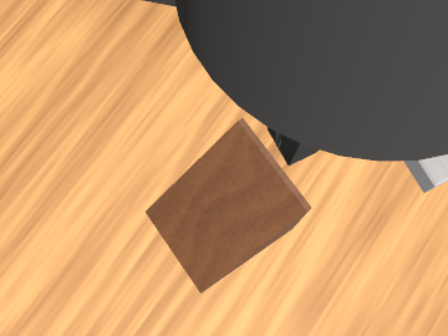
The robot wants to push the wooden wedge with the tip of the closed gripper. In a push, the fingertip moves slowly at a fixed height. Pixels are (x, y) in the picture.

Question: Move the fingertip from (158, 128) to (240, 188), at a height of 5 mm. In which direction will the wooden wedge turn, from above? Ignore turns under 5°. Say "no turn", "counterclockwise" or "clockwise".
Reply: clockwise
